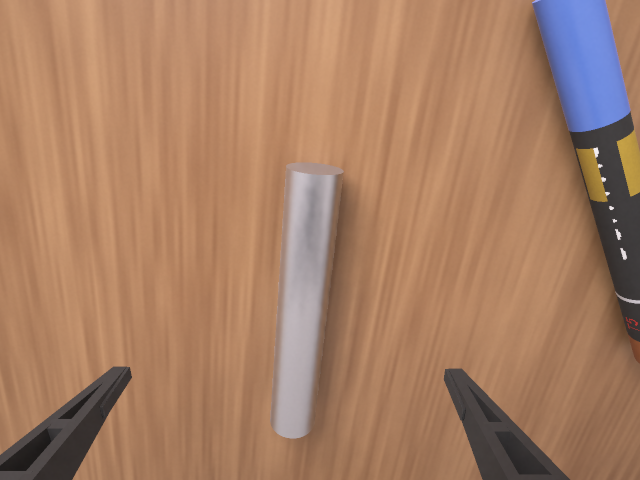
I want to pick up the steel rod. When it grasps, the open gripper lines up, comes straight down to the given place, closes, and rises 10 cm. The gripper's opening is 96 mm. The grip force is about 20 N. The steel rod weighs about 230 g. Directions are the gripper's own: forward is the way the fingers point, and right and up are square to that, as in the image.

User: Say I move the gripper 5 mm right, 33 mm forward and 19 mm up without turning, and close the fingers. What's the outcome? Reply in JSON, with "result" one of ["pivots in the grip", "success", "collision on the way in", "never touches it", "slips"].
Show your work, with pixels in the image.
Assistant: Open fingertips: (176, 270) and (438, 272)
Their height above the table: 6 mm
Way in: clear.
The fingers overlap it by 13 mm from their tips.
Width at the pads: 18 mm
Once gripped, the pads press on it about 5° from head-on.
Weight: about 230 g
Center of mass: (302, 310), 14 mm horizontally from the middle of where it's gripped
The pads can hold that.
Answer: {"result": "success"}
